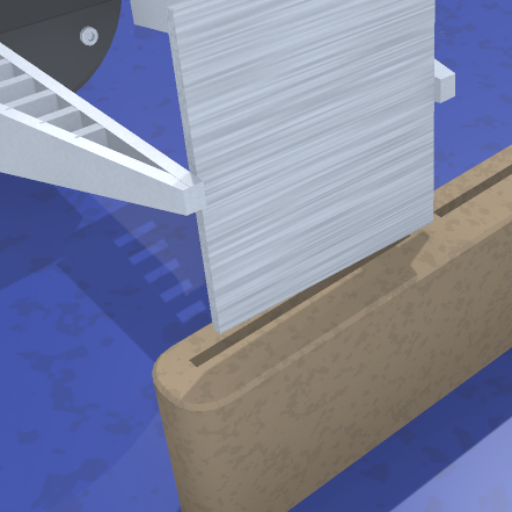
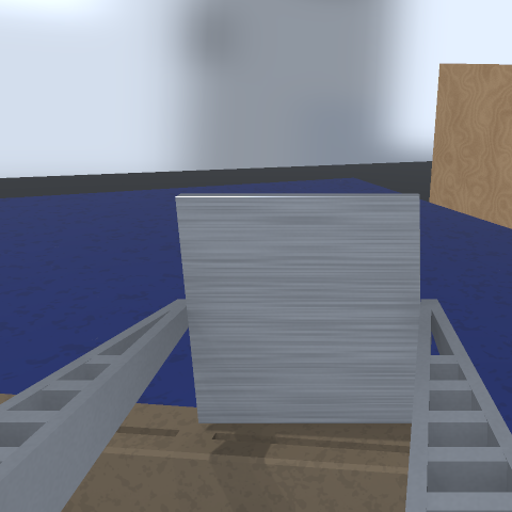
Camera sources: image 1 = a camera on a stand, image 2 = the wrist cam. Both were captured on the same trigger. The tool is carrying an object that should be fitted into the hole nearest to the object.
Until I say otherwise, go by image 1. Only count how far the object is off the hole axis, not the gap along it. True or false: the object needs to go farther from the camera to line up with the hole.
False

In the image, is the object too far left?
No

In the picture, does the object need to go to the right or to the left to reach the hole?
It needs to go to the left.

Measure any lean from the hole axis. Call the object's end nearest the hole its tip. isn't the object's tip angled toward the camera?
yes

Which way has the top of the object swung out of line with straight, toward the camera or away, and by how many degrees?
Away from the camera, 9°

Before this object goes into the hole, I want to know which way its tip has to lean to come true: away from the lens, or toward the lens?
Away from the lens
